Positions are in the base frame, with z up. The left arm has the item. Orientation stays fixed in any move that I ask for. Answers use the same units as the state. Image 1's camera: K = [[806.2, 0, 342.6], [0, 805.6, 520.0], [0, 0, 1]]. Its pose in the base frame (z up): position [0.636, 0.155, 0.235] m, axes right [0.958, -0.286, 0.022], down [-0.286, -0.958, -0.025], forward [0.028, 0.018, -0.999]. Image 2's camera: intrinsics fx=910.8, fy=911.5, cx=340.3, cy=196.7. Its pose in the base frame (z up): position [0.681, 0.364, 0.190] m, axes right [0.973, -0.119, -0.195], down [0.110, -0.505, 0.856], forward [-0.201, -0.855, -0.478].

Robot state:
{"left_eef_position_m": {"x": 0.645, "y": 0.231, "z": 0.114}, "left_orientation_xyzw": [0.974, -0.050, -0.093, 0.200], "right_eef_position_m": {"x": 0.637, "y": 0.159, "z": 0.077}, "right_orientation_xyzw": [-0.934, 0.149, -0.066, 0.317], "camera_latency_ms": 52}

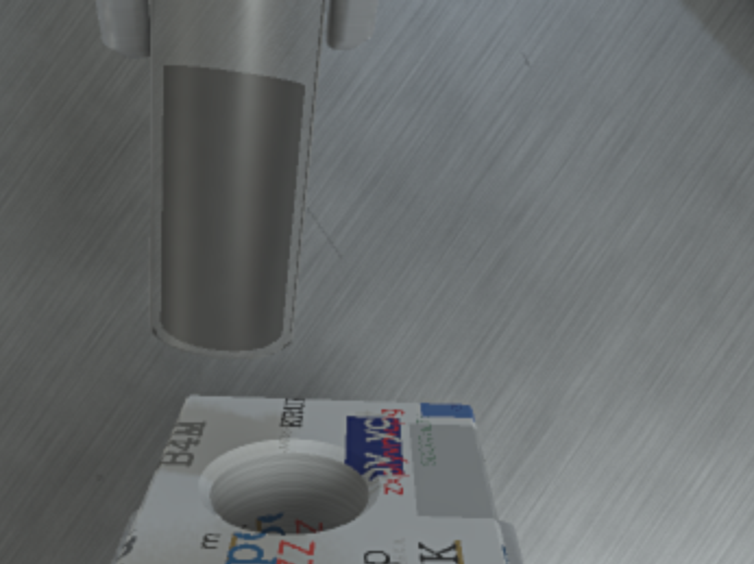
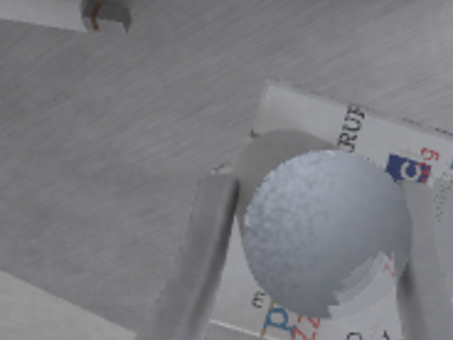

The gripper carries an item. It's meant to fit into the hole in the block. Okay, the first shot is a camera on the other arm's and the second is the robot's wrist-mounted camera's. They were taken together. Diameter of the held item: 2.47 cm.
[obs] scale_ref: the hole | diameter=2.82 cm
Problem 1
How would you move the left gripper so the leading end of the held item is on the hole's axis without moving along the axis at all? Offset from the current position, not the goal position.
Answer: {"x": 0.009, "y": -0.012, "z": 0.012}
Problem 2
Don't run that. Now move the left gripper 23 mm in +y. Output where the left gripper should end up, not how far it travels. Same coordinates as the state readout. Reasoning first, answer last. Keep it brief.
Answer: Now at {"x": 0.645, "y": 0.231, "z": 0.114}
Move by {"x": 0.000, "y": 0.023, "z": 0.000}
x: 0.645 + 0.000 = 0.645
y: 0.231 + 0.023 = 0.254
z: 0.114 + 0.000 = 0.114
Answer: {"x": 0.645, "y": 0.254, "z": 0.114}
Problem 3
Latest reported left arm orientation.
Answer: [0.974, -0.050, -0.093, 0.200]
